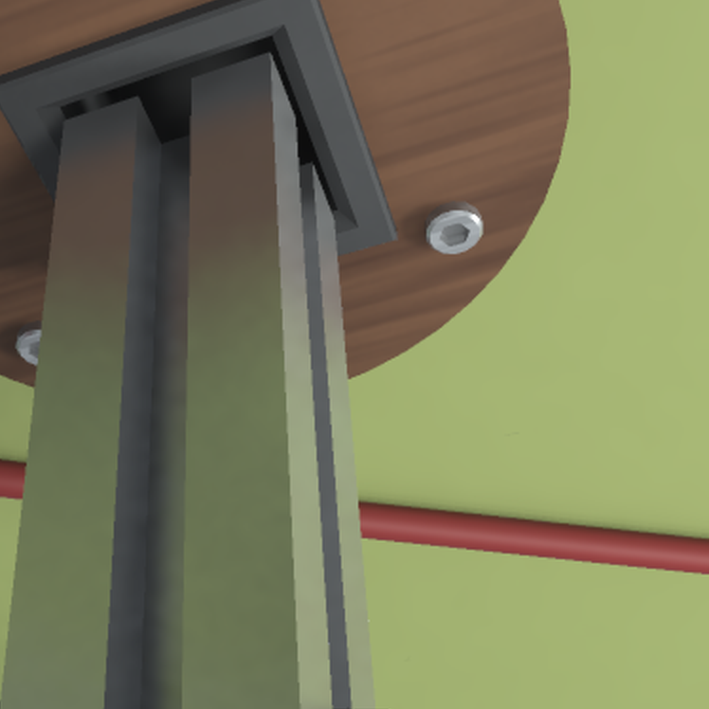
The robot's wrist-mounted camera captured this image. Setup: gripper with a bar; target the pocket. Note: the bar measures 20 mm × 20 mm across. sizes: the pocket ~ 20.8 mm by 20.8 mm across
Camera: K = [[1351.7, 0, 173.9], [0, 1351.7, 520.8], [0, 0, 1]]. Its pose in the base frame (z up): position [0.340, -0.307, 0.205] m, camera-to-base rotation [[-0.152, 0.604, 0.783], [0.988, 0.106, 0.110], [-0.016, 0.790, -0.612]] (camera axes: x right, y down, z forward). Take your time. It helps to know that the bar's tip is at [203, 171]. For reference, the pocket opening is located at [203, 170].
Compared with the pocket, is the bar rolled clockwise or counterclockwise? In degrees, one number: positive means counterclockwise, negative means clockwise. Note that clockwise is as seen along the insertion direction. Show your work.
Across its leading end, its midline runs from [107, 201] to [304, 140]
Matched to the pocket, that would run from [107, 201] to [304, 140]
So it's rolled about 0°
So: 0

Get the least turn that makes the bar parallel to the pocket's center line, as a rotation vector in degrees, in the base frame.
[0, 0, 0]

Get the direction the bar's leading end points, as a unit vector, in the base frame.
[0.00, 0.00, -1.00]

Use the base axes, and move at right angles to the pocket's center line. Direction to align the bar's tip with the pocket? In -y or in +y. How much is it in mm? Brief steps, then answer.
Move right ≈ 0.0 mm, along [-0.17, 0.99, 0.00]
Move away from the camera ≈ 0.0 mm, along [0.99, 0.17, 0.00]
y: 0.0 × 0.99 + 0.0 × 0.17 = 0.0 mm
So: 0.0 mm

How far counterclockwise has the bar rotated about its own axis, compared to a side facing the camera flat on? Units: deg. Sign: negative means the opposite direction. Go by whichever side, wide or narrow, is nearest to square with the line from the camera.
21

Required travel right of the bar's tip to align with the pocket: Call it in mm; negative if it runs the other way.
0.0

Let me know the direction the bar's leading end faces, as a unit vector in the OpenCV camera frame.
[0.02, -0.79, 0.61]

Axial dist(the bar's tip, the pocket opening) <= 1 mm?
yes

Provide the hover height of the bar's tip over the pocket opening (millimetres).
0.2

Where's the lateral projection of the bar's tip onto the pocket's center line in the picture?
[203, 171]

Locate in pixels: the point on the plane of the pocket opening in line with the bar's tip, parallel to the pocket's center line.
[203, 170]

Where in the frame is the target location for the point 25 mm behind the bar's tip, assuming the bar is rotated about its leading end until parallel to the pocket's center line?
[202, 359]
